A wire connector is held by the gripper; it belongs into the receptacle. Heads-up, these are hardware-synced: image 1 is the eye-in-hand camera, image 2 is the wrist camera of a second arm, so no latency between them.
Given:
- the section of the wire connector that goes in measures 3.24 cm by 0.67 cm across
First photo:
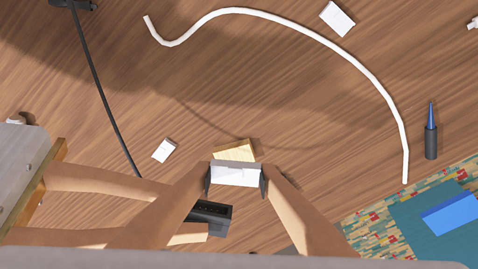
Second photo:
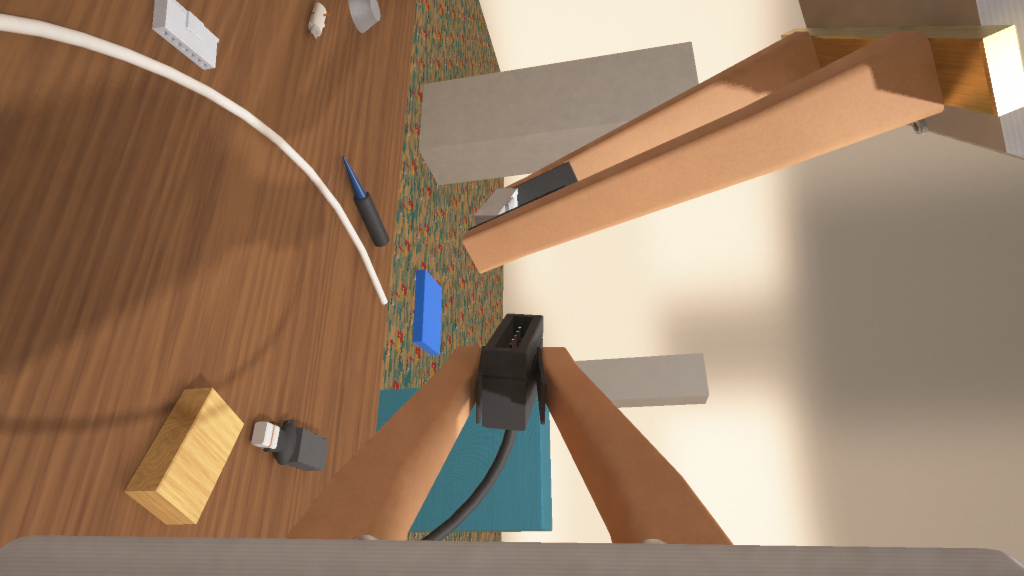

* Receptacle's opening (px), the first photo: (206, 207)
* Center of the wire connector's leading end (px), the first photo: (235, 181)
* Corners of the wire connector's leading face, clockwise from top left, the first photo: (212, 176), (258, 180), (258, 187), (211, 183)
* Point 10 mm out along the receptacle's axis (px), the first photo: (207, 198)
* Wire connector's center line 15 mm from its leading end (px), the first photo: (235, 165)
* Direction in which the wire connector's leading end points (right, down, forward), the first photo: [-0.03, 0.81, 0.59]
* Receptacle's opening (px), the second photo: (515, 330)
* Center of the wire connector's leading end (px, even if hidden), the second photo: (500, 248)
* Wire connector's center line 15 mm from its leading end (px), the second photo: (497, 205)
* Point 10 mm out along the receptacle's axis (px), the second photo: (515, 300)
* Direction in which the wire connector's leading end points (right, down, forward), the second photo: [0.06, 0.92, 0.40]
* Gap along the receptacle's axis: 23.3 mm
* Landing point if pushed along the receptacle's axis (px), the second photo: (500, 315)
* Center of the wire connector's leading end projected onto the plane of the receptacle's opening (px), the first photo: (229, 202)
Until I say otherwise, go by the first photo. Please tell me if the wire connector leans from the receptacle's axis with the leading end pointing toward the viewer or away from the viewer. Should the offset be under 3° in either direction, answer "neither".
neither
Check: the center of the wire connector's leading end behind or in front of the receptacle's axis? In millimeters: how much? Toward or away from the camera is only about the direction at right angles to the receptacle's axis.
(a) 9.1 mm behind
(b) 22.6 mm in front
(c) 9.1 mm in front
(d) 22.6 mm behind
a
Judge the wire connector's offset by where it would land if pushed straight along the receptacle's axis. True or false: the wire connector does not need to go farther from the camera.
True
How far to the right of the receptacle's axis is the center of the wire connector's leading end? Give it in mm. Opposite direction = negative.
15.7
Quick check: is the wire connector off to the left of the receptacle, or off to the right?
It's off to the right.
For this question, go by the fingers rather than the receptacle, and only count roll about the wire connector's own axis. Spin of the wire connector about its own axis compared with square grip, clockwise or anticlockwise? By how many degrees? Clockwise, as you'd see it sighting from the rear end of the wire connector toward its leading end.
Clockwise, 4°
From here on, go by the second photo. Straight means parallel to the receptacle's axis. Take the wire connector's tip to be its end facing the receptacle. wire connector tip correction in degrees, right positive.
-4
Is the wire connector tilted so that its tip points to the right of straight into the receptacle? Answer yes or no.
yes
